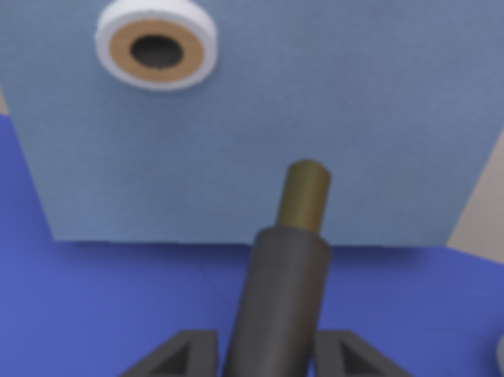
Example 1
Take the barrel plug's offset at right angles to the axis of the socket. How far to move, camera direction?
15.8 mm toward the camera.

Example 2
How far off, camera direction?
15.8 mm too far from the camera.

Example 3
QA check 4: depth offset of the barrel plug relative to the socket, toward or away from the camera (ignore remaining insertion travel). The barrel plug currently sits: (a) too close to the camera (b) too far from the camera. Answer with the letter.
b

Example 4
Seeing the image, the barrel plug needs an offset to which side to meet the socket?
The left

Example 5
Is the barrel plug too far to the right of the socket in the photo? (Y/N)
Y

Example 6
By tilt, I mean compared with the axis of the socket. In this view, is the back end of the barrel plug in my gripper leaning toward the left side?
Yes

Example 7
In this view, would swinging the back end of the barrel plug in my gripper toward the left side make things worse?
Yes
